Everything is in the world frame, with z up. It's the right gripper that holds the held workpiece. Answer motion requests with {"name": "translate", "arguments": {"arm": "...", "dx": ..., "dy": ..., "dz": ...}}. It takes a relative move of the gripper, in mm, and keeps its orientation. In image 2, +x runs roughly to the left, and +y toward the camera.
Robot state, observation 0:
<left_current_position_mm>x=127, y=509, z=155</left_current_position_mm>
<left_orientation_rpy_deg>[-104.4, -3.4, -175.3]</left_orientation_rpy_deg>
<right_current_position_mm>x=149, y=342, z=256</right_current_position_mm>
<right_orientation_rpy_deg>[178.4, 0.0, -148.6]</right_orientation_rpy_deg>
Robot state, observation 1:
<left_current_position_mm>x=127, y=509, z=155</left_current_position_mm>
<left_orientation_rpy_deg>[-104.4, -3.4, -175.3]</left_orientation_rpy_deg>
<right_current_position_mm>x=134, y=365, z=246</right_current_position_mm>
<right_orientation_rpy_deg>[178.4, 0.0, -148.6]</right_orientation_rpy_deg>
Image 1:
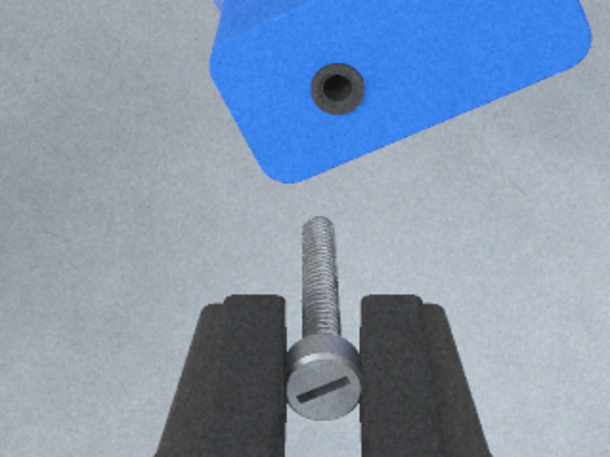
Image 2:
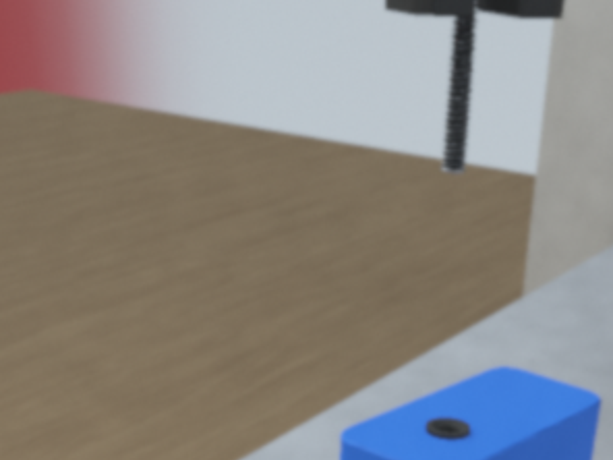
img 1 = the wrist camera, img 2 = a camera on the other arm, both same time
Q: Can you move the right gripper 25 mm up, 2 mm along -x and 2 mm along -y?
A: {"name": "translate", "arguments": {"arm": "right", "dx": -2, "dy": -2, "dz": 25}}

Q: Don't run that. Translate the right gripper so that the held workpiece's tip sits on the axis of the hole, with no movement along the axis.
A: {"name": "translate", "arguments": {"arm": "right", "dx": -3, "dy": -2, "dz": 0}}

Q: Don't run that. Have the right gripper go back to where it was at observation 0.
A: {"name": "translate", "arguments": {"arm": "right", "dx": 15, "dy": -23, "dz": 10}}
